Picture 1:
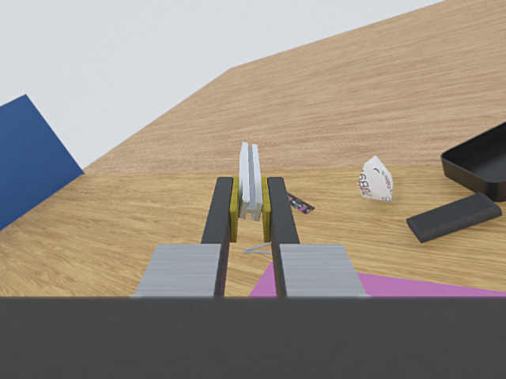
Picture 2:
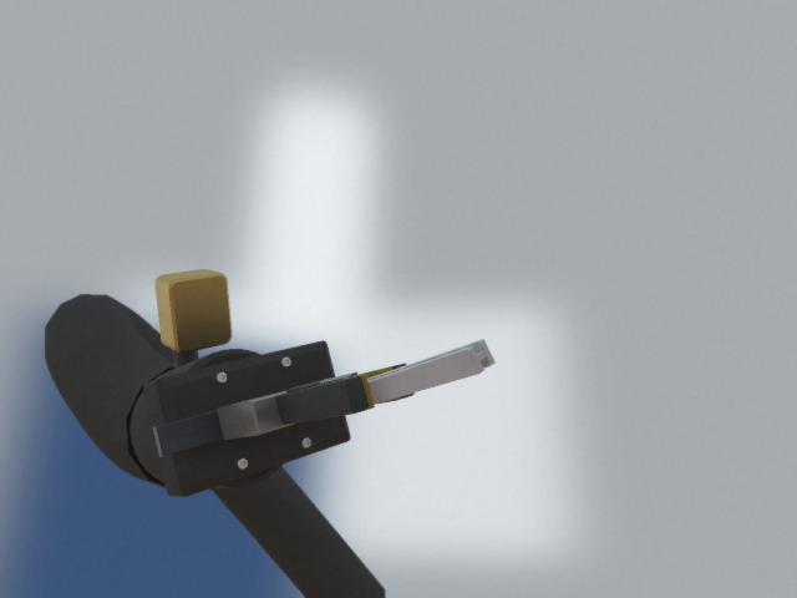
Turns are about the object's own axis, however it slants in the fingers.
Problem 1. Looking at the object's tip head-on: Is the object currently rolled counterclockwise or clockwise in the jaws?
counterclockwise

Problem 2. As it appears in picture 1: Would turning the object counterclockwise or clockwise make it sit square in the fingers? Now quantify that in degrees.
counterclockwise, 13 degrees

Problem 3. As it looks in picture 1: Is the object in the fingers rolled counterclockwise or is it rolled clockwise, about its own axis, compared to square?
clockwise
